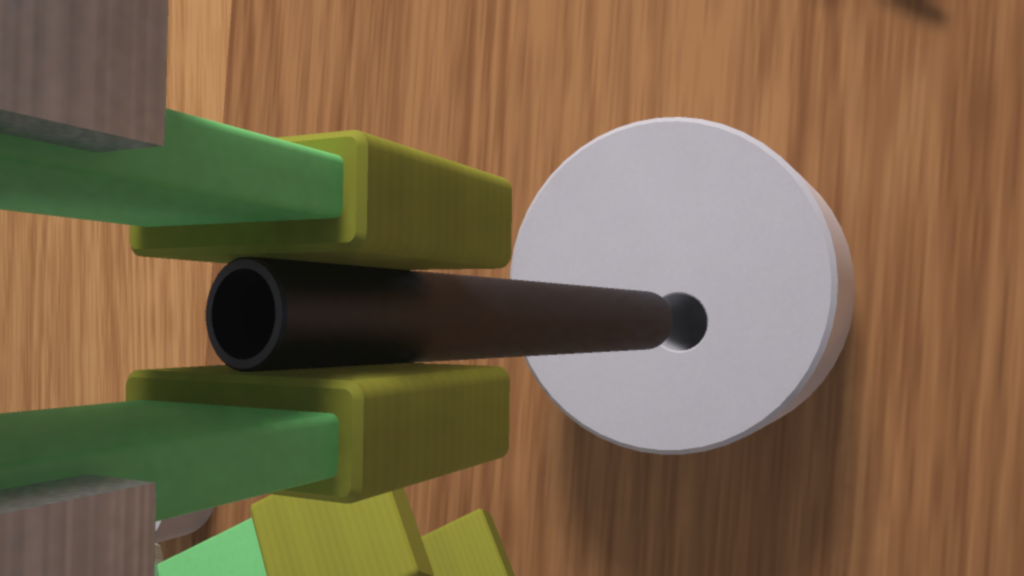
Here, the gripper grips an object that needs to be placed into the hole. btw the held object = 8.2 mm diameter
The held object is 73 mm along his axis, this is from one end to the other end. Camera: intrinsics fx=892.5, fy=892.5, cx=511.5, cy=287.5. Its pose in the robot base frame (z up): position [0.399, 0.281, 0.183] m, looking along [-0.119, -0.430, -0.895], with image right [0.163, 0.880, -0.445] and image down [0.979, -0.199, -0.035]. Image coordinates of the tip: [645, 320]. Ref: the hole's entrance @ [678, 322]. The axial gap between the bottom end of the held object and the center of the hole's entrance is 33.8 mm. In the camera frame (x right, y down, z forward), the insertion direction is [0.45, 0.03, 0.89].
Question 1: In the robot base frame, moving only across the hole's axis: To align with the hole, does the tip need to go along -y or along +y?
-y

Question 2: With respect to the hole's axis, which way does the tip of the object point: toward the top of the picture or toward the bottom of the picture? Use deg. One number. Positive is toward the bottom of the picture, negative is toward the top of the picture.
0.2

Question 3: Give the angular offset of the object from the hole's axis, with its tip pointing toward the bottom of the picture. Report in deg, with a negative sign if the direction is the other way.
0.2

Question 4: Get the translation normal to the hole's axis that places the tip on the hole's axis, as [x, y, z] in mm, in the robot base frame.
[-0.6, -4.7, 0.0]

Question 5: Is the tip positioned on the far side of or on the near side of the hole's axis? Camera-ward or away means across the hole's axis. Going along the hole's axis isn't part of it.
near side

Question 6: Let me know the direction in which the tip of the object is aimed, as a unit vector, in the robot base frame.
[0.02, 0.08, -1.00]

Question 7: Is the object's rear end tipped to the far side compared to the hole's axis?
yes

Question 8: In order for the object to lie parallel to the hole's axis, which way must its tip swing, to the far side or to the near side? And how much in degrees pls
4.7 degrees to the far side
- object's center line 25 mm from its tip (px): [561, 319]
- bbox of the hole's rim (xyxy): [650, 293, 707, 350]
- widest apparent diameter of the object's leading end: 58 px
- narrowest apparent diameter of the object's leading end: 54 px
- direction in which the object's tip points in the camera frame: [0.52, 0.04, 0.86]
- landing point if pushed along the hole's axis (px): [705, 320]
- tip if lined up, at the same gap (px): [612, 322]
